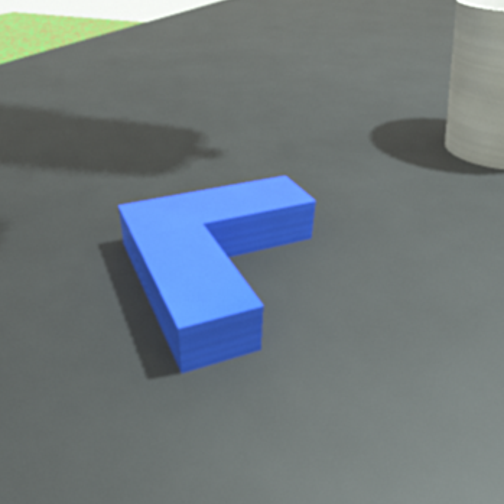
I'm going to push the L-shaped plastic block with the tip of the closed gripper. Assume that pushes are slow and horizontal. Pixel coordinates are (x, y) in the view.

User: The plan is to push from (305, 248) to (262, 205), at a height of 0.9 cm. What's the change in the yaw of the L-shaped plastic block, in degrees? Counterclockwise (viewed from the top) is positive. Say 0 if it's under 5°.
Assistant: 32
